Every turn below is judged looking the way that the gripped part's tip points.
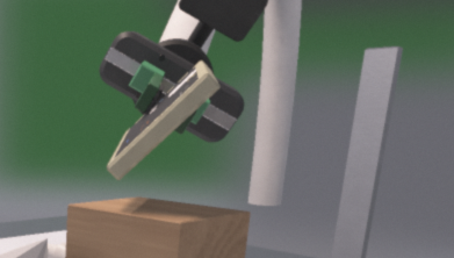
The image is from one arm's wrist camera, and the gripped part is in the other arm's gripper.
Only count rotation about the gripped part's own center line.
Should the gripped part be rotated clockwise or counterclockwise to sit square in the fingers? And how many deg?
Clockwise, 15°
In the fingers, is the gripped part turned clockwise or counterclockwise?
Counterclockwise
